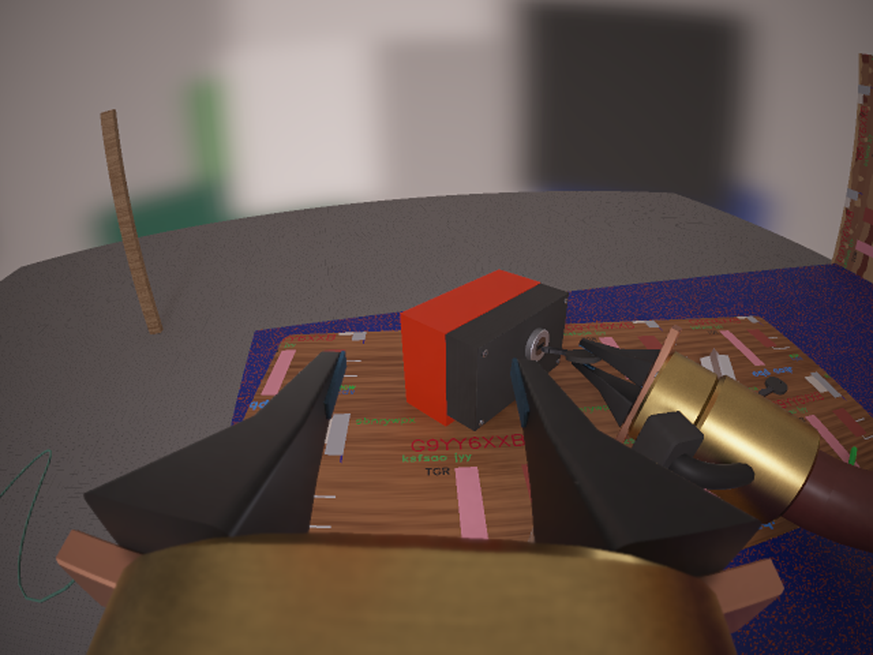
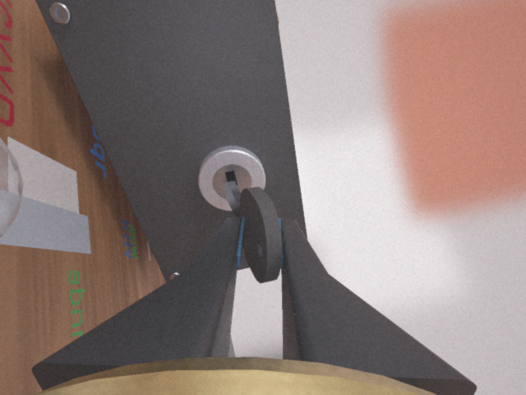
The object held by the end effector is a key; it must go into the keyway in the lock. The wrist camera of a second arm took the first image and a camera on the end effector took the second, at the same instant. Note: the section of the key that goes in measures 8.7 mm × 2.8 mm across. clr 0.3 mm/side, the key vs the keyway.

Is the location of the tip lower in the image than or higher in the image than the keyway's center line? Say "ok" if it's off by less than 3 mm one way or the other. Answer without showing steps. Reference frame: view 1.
ok

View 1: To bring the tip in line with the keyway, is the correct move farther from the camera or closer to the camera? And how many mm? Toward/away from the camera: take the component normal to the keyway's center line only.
Closer, 1.2 mm

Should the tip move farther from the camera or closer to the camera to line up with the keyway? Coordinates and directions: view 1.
Closer

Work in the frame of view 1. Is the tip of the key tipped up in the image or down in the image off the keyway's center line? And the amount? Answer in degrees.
Down, 10°

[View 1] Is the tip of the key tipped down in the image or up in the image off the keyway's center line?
Down

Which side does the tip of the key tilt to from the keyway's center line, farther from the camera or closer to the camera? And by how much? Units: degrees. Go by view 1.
Farther, 7°

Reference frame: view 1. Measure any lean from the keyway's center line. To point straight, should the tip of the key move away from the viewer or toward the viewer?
toward

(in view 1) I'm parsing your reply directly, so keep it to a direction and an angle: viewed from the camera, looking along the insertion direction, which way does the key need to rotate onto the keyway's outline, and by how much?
counterclockwise 13°
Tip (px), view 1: (542, 348)
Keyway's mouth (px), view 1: (540, 346)
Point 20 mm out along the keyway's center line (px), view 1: (563, 355)
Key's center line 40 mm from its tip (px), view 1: (590, 357)
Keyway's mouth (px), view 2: (232, 182)
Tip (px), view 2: (228, 185)
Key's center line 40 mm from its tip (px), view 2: (264, 244)
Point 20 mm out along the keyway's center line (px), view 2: (234, 209)
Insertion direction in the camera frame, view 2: [-0.12, -0.47, 0.87]
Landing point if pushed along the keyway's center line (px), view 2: (227, 184)
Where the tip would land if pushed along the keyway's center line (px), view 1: (540, 348)

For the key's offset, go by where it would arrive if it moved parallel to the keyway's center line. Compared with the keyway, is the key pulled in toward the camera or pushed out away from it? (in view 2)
Pushed out
